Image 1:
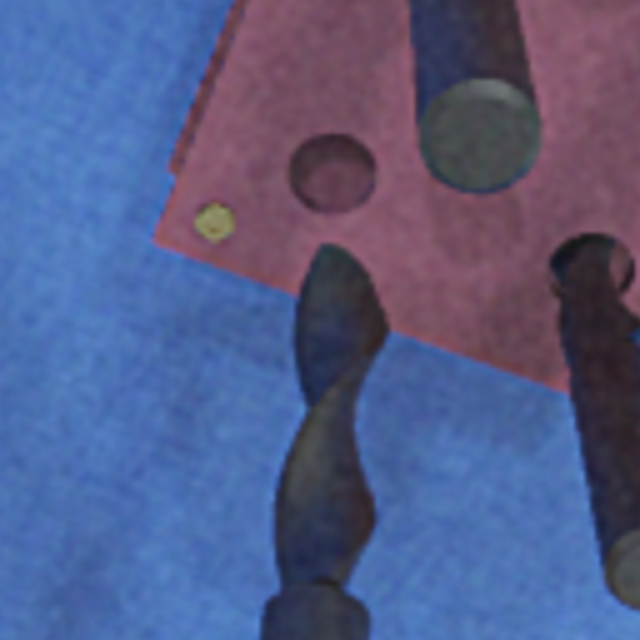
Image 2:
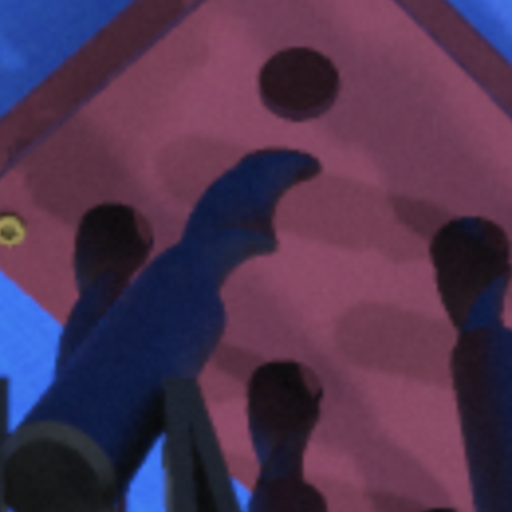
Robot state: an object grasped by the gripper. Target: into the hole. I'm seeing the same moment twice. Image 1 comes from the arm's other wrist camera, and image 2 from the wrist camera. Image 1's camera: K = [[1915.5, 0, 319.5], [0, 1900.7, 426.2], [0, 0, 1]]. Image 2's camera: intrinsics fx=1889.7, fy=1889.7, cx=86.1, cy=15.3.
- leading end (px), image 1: (346,273)
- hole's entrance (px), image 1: (332,174)
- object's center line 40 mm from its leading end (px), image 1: (318,591)
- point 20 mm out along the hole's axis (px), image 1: (330,258)
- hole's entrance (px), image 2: (298,84)
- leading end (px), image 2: (279,166)
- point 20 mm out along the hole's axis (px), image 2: (302,164)
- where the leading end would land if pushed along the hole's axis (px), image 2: (277,89)
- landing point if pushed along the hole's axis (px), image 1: (347,191)
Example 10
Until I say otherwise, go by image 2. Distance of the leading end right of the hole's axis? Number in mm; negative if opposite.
-2.5
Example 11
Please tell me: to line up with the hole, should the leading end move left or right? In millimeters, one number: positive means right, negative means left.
2.5
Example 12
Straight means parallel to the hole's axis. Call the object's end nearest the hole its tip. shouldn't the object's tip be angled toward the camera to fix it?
yes
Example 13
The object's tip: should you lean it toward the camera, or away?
toward
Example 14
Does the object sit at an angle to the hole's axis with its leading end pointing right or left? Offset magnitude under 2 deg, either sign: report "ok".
right
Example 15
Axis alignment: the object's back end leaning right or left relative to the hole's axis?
left
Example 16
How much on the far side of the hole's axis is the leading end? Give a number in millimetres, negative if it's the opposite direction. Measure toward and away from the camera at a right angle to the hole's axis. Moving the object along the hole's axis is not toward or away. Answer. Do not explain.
0.5
